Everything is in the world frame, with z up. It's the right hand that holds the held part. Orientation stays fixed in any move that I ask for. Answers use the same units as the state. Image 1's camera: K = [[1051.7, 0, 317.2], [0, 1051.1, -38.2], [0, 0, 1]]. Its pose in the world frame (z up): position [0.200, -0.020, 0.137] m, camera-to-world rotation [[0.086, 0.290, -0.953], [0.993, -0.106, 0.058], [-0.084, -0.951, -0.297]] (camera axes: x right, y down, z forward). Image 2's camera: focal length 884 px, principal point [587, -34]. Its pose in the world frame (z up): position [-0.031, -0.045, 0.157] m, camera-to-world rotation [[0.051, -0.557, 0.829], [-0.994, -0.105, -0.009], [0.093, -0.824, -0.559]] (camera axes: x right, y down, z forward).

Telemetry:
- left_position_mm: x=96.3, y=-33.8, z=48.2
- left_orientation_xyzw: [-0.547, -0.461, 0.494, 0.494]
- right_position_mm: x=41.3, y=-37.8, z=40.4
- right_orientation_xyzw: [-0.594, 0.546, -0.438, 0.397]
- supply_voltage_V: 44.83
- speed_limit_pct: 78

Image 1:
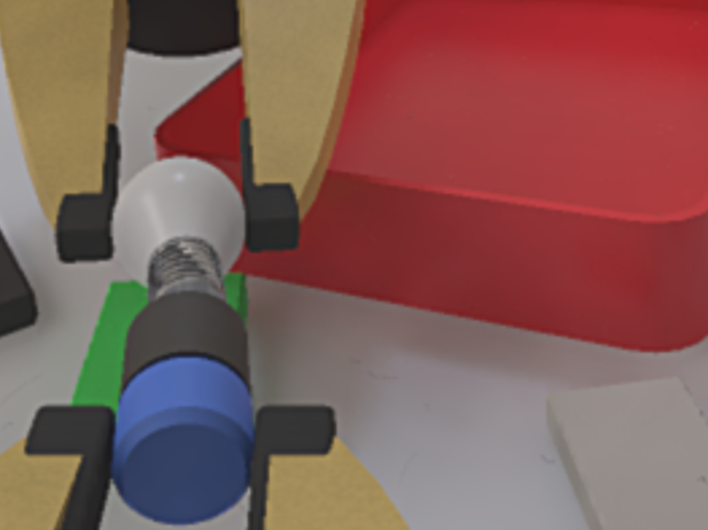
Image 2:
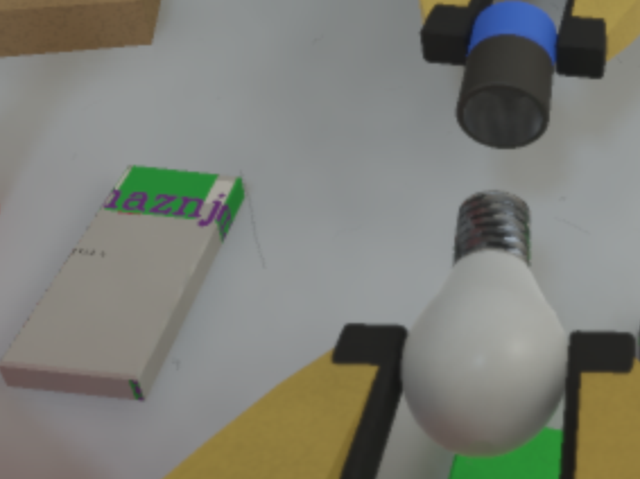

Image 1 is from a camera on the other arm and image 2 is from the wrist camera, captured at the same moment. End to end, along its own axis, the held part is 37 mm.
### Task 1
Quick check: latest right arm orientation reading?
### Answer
[-0.594, 0.546, -0.438, 0.397]
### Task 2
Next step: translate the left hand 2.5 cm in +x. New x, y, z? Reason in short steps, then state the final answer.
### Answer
Now at x=96.3, y=-33.8, z=48.2
Move by x=25.0, y=0.0, z=0.0
x: 96.3 + 25.0 = 121.3
y: -33.8 + 0.0 = -33.8
z: 48.2 + 0.0 = 48.2
Answer: x=121.3, y=-33.8, z=48.2
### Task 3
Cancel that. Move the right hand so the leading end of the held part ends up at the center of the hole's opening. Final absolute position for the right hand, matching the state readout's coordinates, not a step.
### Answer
x=56.6, y=-36.8, z=46.7
